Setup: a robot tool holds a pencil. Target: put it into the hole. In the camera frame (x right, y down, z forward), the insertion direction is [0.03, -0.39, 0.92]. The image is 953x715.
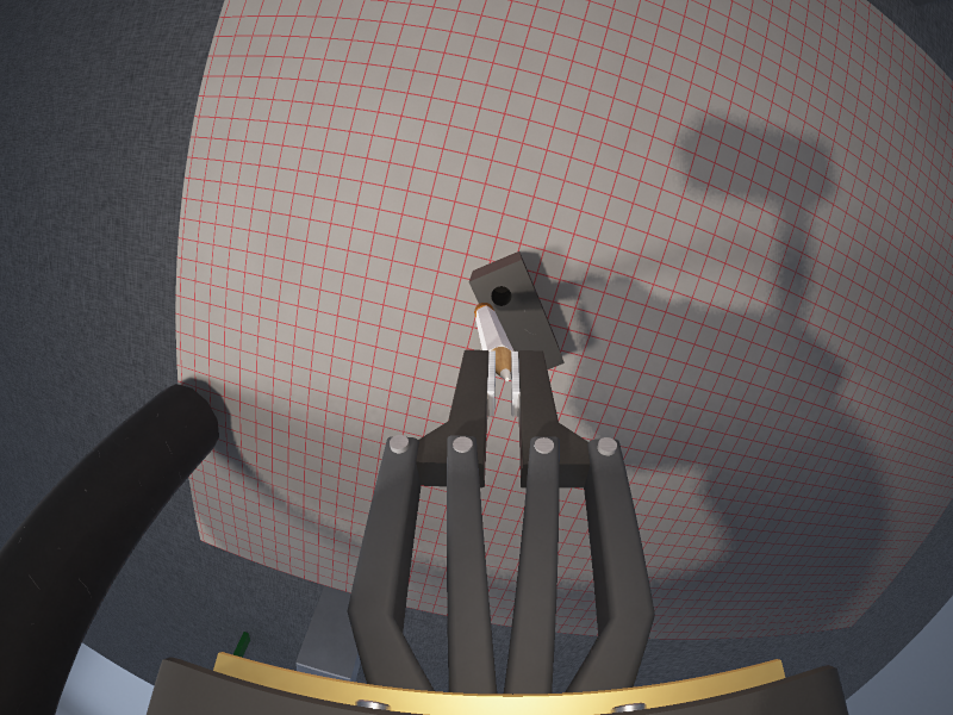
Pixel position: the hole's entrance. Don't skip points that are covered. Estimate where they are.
(501, 296)
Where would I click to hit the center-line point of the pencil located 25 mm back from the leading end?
(487, 320)
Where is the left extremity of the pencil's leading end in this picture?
(476, 311)
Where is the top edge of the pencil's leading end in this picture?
(484, 303)
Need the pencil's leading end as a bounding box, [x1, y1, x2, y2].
[476, 303, 492, 319]
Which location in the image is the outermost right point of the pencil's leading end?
(492, 311)
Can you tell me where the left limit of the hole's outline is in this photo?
(491, 296)
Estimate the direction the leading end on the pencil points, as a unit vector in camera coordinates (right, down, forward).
[-0.07, -0.29, 0.96]
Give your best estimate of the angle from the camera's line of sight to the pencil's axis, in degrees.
10.2
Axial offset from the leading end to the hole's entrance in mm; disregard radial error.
Can't tell exactly when looking along the axis: about 17 to 45 mm. A side view would help.
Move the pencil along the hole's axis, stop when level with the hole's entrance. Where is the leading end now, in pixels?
(485, 298)
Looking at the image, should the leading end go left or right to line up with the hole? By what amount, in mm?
9.3 mm right
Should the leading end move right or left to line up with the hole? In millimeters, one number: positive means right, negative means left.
9.3
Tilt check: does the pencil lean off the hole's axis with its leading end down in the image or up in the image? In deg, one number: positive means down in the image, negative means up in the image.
6.0
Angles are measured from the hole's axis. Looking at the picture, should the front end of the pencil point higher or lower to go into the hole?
higher
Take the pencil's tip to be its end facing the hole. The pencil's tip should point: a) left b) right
b
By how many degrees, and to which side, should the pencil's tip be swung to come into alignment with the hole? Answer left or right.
5.5 degrees, right
